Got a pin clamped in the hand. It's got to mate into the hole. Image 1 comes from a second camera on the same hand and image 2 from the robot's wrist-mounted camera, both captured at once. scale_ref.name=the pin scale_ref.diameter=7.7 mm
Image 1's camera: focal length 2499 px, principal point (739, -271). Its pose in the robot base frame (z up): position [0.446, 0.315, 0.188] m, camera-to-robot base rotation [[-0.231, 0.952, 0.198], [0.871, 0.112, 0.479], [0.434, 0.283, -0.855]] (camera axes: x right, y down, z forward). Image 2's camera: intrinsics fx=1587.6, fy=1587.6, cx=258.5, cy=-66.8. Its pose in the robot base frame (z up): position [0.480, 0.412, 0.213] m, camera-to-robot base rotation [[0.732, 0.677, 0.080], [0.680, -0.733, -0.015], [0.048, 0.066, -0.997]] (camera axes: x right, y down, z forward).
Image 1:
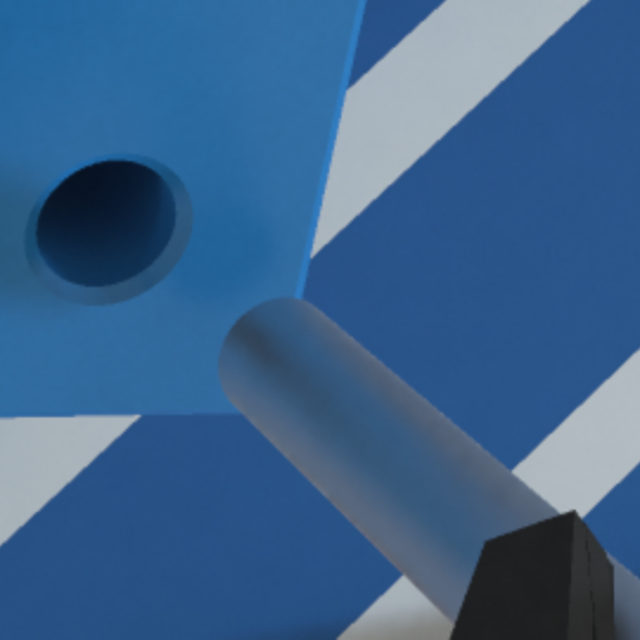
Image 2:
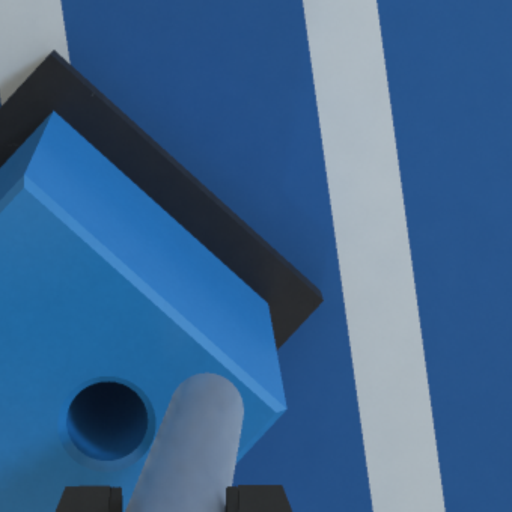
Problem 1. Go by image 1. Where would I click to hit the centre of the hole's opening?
(109, 230)

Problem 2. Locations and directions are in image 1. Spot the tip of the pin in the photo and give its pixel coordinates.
(276, 356)

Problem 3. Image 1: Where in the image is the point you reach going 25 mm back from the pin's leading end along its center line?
(445, 511)

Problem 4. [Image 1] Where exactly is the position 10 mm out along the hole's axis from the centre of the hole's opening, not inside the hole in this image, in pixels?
(146, 305)

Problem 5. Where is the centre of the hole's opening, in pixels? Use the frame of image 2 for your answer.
(106, 424)

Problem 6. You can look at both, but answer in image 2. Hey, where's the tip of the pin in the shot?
(206, 410)

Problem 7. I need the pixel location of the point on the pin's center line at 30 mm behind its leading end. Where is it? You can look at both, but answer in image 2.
(186, 481)

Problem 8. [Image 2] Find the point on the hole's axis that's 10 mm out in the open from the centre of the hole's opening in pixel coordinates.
(102, 460)

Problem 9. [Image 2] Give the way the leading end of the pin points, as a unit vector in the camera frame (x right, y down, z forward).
[0.02, 0.10, 0.99]

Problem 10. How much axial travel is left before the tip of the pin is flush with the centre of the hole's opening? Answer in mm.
6.8 mm

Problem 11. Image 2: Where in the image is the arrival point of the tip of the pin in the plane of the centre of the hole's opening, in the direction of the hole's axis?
(205, 387)

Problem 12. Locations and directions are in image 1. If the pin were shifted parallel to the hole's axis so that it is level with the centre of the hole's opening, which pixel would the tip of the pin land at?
(247, 304)

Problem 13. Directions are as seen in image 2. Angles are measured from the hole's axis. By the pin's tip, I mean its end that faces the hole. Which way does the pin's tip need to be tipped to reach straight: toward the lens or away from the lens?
Toward the lens, by 9°.

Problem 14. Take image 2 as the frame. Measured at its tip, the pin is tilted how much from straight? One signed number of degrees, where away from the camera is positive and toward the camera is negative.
+9°

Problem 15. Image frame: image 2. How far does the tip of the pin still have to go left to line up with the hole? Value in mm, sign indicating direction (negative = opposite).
10.5

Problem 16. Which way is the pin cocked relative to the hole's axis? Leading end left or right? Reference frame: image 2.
right

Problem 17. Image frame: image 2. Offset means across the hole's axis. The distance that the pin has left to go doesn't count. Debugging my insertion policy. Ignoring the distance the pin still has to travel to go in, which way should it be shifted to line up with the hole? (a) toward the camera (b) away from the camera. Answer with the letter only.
b

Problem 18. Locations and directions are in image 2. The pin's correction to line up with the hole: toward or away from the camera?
Away

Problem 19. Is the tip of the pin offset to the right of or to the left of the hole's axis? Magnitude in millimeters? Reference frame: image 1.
right, 5.4 mm

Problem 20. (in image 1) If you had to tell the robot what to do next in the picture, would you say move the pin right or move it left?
I'd say move it left.
